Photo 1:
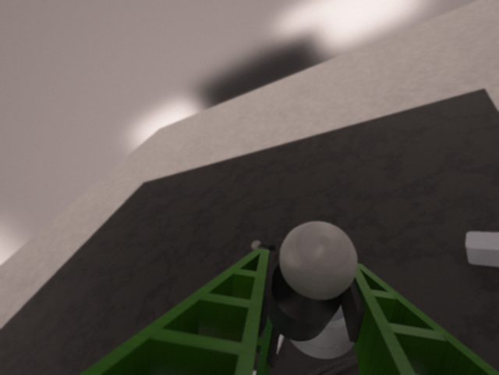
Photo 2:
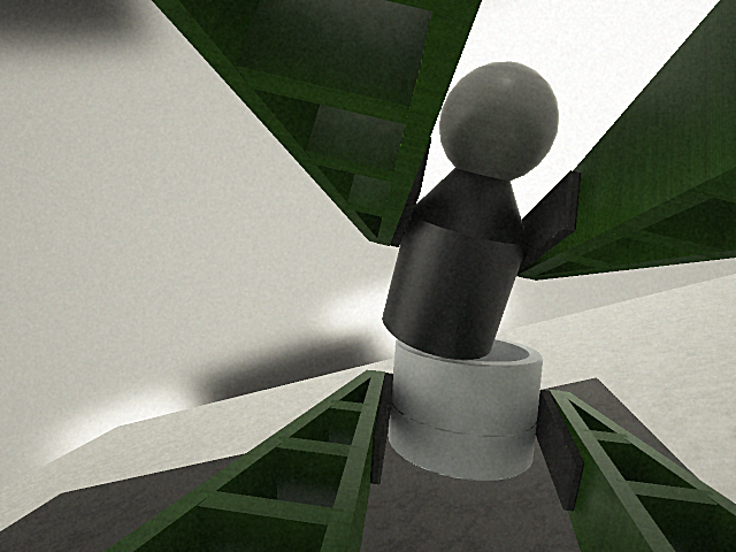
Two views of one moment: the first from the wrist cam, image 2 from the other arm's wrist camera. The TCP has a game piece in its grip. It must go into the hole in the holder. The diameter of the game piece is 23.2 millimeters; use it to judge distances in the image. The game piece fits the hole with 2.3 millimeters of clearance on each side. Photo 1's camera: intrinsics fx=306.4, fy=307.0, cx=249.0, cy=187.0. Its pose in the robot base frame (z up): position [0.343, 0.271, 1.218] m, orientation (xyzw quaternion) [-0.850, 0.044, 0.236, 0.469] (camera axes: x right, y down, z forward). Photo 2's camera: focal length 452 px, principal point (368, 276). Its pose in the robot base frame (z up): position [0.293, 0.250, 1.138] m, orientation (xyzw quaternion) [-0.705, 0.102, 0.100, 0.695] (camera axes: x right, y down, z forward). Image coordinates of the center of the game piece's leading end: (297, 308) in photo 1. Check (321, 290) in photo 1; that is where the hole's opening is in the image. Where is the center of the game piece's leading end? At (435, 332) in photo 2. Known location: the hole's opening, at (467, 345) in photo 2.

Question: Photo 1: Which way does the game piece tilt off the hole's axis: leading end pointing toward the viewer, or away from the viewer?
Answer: away
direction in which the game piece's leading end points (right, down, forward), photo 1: [-0.01, 0.63, 0.78]
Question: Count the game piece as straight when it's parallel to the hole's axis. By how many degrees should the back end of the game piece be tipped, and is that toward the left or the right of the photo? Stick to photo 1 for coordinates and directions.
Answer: 9°, toward the left.
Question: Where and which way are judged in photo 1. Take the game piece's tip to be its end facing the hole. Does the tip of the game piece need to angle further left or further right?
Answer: Further right
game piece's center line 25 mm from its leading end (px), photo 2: (470, 216)
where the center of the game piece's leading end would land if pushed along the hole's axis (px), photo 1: (297, 315)
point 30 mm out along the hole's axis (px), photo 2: (478, 217)
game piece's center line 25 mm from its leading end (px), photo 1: (307, 283)
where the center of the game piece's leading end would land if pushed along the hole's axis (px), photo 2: (433, 355)
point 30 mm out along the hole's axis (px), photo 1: (324, 239)
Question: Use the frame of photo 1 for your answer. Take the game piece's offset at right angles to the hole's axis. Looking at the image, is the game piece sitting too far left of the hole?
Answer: Yes
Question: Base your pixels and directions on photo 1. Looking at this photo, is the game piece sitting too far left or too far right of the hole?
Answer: It's sitting too far left.
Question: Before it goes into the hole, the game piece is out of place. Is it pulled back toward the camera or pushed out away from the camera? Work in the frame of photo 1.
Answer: Pulled back
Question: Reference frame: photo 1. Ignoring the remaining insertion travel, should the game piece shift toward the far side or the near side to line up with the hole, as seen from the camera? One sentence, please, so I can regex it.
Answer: It should shift toward the far side.
